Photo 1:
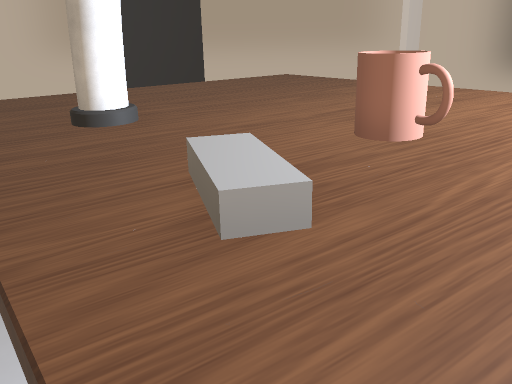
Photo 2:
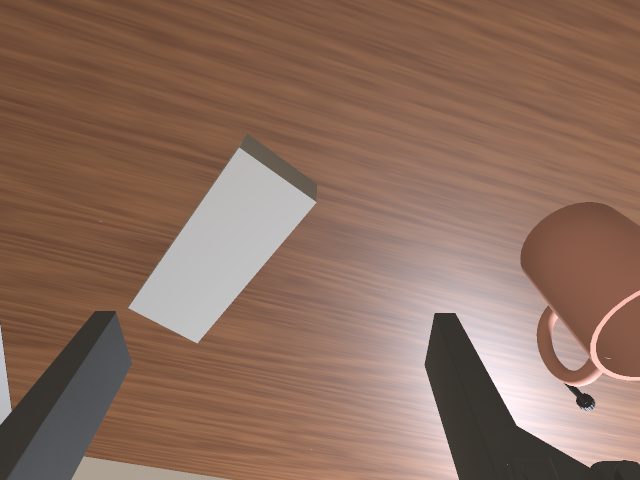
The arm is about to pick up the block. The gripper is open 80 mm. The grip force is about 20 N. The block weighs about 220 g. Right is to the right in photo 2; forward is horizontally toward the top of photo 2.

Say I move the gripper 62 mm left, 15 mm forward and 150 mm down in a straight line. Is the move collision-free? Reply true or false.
true
